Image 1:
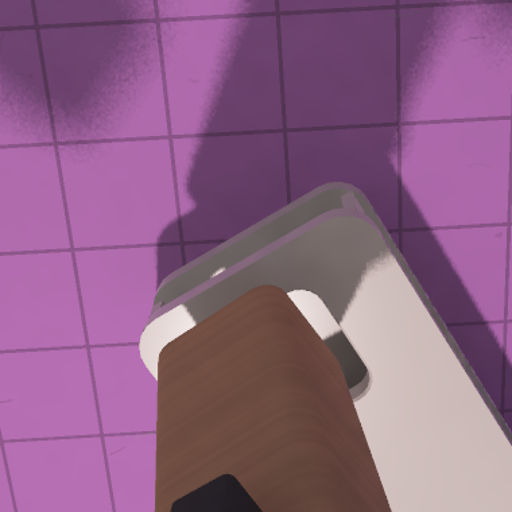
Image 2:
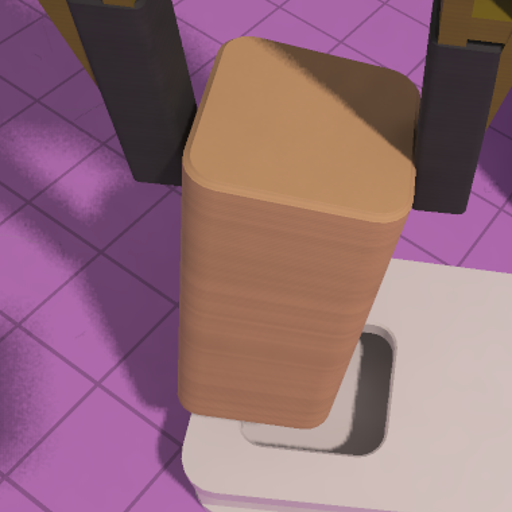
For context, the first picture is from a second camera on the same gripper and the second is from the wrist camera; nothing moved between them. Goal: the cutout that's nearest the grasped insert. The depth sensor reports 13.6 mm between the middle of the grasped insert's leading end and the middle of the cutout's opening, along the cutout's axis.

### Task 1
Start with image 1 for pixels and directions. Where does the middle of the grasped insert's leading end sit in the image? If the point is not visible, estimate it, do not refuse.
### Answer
(251, 363)
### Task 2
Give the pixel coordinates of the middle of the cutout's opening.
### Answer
(285, 368)
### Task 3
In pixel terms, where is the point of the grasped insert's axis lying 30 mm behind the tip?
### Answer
(267, 461)
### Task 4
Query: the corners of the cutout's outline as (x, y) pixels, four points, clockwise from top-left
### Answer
(190, 349), (308, 282), (379, 386), (264, 448)
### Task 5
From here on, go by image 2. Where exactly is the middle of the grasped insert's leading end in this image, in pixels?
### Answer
(264, 355)
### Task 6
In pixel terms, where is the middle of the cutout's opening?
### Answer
(321, 380)
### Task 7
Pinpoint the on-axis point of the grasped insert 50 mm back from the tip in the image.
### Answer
(293, 218)
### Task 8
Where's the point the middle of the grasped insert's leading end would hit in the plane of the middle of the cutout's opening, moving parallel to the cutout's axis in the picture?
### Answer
(267, 379)
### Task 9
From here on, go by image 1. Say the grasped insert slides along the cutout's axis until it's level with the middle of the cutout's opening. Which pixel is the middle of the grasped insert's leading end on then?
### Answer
(253, 332)
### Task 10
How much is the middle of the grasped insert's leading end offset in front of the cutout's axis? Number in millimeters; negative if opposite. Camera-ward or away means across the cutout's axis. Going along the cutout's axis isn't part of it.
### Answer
+9.5
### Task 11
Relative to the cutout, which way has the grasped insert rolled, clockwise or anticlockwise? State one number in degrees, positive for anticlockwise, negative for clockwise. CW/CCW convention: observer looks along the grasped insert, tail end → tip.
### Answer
+1.3
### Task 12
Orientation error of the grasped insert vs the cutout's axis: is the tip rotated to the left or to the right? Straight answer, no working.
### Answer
Left
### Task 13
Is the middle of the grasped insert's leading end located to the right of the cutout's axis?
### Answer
No
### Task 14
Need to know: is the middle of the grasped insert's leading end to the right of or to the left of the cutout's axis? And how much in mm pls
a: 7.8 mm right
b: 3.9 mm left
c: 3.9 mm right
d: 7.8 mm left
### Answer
d
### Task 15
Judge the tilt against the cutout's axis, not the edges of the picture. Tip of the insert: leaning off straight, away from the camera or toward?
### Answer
Toward
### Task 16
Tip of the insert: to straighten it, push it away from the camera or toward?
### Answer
Away
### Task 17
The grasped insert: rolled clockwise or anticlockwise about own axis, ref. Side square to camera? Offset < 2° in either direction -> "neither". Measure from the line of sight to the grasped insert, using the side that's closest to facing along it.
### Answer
Anticlockwise
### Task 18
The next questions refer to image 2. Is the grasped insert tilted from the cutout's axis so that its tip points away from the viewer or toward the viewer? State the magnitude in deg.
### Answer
Toward, 2.5°
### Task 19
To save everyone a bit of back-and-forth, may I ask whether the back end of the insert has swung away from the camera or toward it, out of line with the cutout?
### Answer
Away
